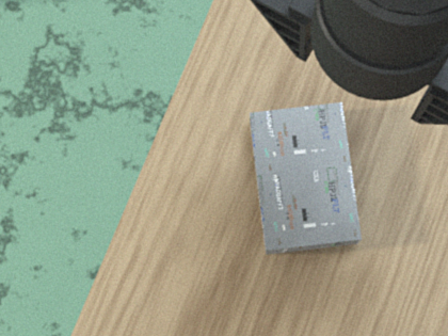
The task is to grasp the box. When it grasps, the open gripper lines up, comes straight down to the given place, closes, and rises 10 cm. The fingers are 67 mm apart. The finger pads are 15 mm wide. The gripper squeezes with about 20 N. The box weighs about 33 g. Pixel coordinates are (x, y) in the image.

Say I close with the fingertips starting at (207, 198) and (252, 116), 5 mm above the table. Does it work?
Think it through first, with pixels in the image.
Way in: a finger hits the box at (262, 114).
Answer: No
